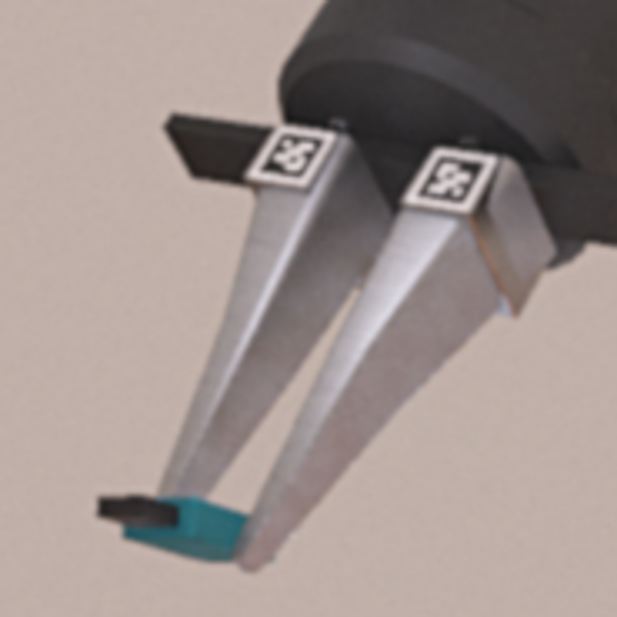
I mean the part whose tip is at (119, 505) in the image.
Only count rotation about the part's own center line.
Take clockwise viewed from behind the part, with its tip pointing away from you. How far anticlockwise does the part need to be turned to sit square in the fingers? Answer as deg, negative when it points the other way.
12

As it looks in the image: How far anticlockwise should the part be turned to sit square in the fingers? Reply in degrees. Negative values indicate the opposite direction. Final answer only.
-12

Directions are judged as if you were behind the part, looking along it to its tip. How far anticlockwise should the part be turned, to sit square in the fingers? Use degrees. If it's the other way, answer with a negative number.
12

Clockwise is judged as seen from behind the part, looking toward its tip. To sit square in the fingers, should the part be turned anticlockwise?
yes
